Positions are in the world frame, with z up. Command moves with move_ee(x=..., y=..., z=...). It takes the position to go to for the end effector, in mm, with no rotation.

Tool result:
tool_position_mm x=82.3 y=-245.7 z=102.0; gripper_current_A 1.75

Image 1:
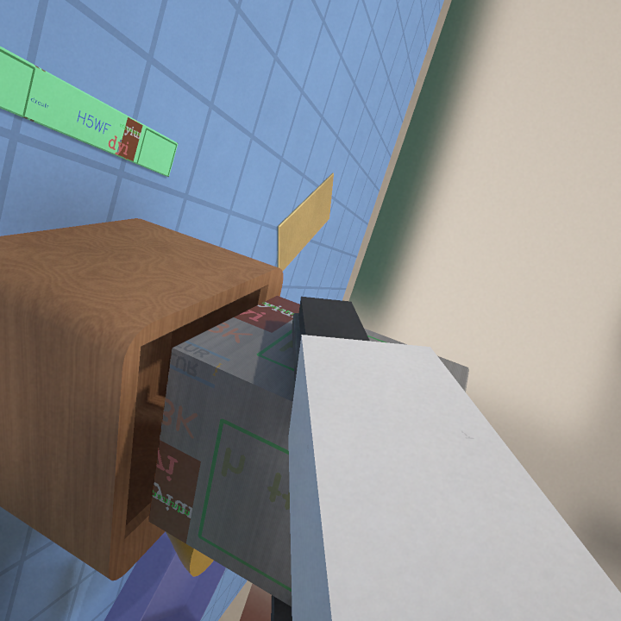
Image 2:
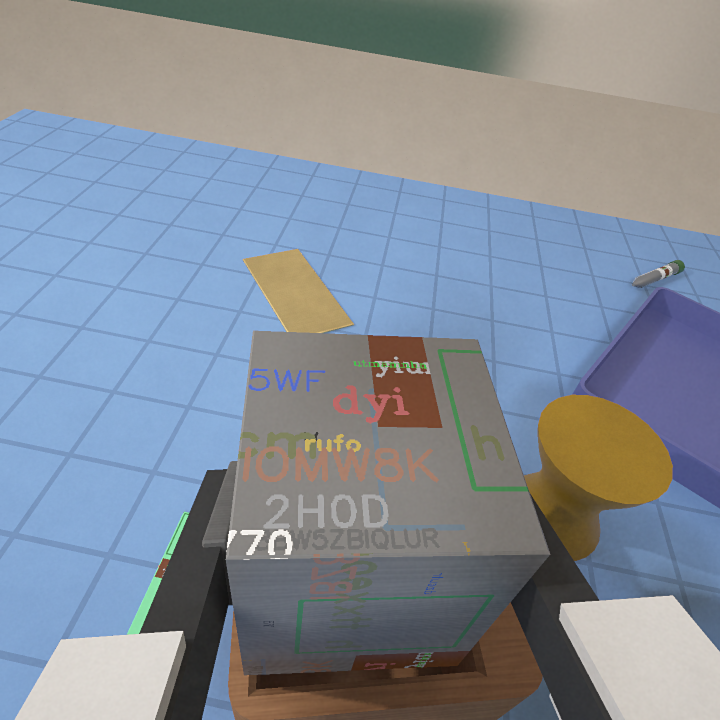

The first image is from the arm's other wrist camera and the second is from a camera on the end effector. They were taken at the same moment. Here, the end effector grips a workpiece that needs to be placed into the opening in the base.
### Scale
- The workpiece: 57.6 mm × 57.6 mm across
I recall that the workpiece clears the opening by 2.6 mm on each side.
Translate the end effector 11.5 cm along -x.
move_ee(x=-32.7, y=-245.7, z=102.0)
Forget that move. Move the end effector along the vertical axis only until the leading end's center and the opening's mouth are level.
move_ee(x=82.3, y=-245.7, z=95.9)
